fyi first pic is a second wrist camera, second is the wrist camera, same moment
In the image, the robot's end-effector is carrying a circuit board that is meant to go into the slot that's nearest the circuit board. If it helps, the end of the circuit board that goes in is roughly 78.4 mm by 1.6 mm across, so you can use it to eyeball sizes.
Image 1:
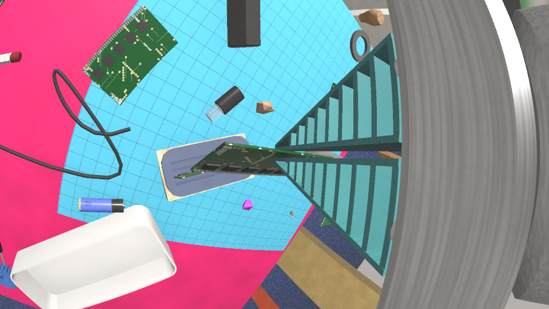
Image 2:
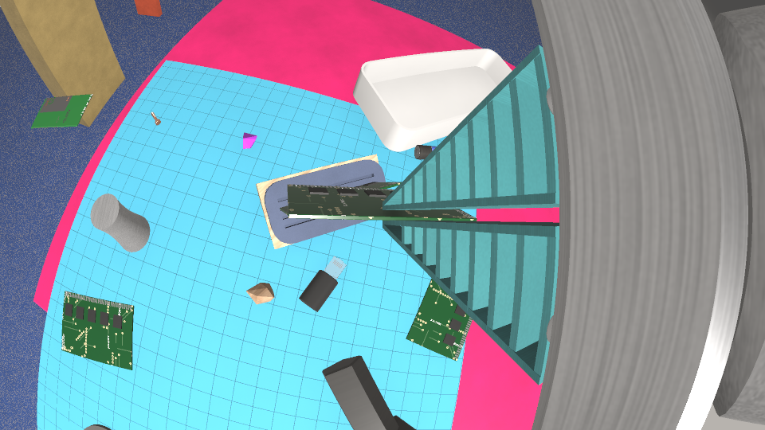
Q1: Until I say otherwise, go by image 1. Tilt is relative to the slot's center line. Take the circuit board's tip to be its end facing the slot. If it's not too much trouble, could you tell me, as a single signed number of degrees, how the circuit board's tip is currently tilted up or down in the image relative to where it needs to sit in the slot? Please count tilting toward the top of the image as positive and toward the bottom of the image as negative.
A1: -11°

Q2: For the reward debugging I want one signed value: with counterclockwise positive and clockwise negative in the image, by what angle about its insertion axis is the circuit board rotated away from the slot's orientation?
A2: -16°

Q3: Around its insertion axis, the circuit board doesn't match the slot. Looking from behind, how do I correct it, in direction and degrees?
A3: Counter-clockwise by 16°

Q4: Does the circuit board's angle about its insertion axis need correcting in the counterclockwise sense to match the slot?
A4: Yes.

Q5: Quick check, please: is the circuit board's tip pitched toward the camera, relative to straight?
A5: Yes

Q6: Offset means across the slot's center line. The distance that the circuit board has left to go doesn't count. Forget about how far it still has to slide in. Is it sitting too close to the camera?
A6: No
